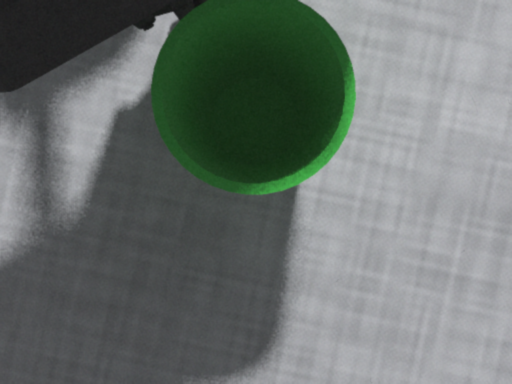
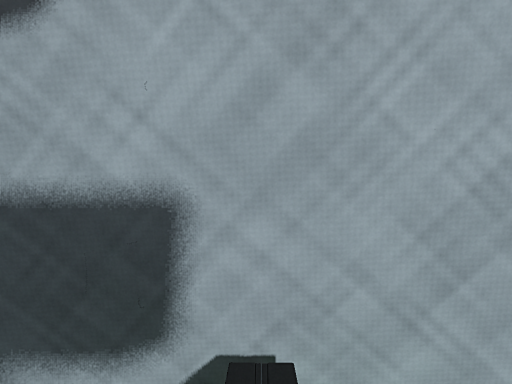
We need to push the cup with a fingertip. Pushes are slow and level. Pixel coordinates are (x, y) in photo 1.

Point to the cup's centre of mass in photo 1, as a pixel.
[253, 110]
